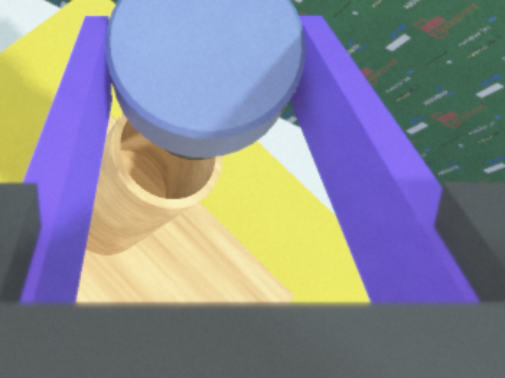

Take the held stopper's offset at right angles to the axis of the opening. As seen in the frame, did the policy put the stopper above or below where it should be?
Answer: Above
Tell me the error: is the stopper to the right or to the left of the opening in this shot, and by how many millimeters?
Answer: To the right, 1.4 millimeters
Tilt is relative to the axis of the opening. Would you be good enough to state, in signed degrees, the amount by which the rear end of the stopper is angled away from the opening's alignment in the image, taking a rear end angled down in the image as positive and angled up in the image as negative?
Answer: +5°
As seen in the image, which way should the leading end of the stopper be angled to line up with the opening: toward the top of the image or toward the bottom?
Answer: bottom
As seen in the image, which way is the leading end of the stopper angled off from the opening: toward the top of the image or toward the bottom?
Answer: top
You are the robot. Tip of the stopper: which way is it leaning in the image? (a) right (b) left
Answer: a
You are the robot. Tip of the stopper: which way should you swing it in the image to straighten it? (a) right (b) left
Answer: b
